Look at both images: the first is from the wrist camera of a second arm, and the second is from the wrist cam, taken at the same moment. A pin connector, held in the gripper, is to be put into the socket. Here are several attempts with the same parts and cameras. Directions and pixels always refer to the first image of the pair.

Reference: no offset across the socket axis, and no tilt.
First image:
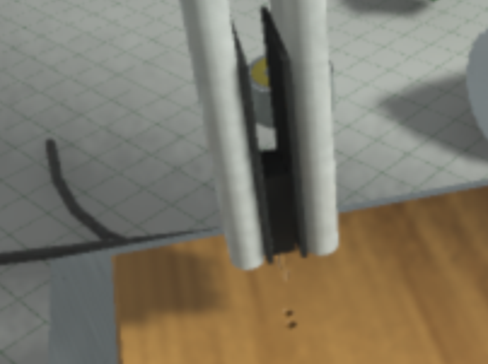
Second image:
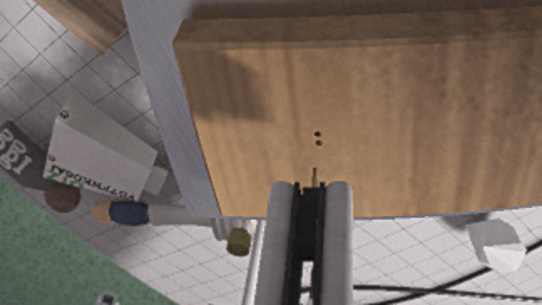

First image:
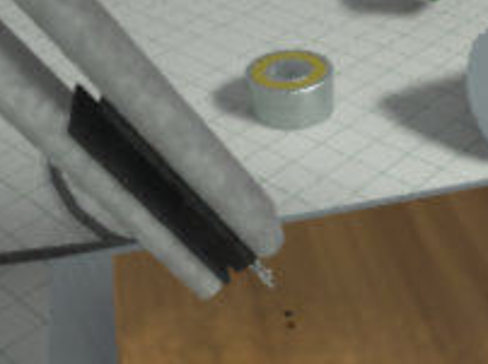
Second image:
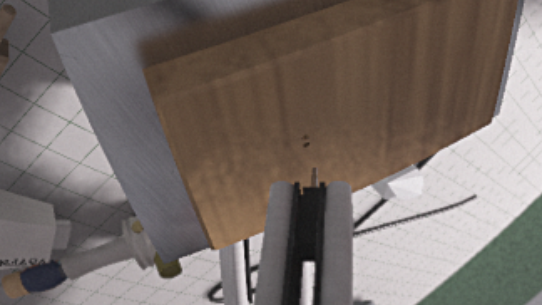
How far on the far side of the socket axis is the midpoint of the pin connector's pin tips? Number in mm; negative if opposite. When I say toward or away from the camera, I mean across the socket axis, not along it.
0.0
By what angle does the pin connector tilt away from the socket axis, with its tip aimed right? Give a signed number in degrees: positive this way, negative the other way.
+30
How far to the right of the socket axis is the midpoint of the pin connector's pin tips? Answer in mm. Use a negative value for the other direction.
-2.1
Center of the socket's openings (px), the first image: [289, 318]
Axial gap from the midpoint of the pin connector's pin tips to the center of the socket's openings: 8.3 mm

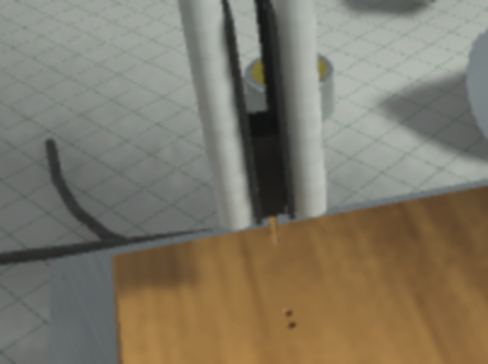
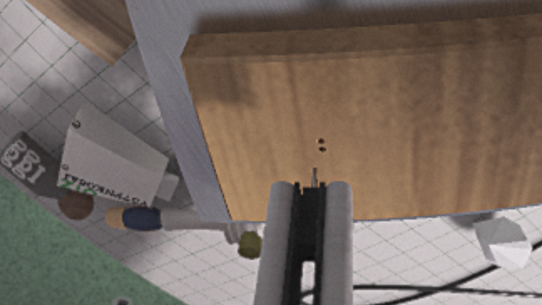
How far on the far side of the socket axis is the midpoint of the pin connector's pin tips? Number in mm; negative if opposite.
+4.8
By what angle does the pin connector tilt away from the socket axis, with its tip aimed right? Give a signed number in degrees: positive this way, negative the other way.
0
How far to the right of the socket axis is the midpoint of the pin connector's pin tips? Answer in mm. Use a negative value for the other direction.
-0.7
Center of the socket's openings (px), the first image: [289, 318]
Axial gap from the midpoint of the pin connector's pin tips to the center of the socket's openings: 12.5 mm

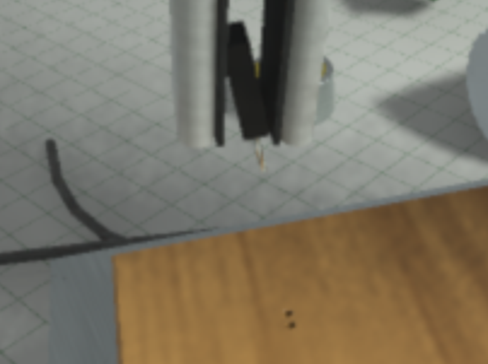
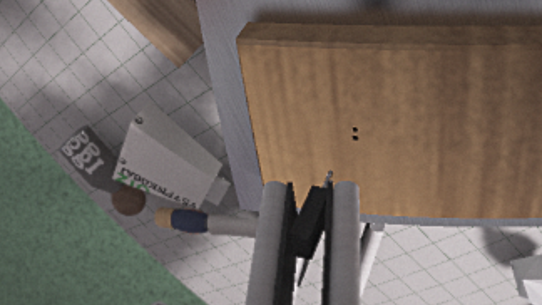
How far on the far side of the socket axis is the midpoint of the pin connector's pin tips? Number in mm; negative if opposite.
+7.3
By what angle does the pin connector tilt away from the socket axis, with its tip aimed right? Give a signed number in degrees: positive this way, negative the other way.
+4
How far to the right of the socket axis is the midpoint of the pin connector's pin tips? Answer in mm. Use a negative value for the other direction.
-1.1
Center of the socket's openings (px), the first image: [289, 318]
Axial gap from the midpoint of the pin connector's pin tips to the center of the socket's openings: 23.5 mm
